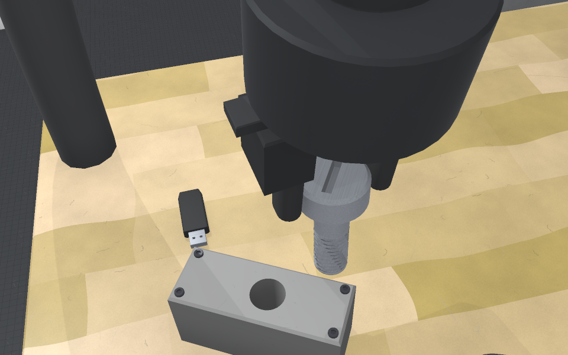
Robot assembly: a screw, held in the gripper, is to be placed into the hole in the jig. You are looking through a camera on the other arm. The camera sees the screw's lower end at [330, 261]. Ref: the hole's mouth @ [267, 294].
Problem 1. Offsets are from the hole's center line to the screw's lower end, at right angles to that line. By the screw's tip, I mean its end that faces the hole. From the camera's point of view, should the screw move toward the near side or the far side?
Toward the near side.
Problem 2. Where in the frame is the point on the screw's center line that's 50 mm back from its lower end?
[332, 206]
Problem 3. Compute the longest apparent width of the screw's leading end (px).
31 px
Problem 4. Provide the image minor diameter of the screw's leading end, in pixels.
25 px
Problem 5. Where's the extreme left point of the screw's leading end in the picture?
[315, 262]
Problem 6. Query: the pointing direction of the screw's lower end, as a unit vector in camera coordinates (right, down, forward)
[0.04, 0.69, 0.72]
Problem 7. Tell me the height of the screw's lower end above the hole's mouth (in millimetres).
3.2 mm
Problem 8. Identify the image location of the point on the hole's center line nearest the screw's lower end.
[267, 291]
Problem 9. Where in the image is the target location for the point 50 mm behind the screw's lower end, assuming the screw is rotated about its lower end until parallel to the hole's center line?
[333, 207]
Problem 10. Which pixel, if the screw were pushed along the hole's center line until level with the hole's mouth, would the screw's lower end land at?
[330, 265]
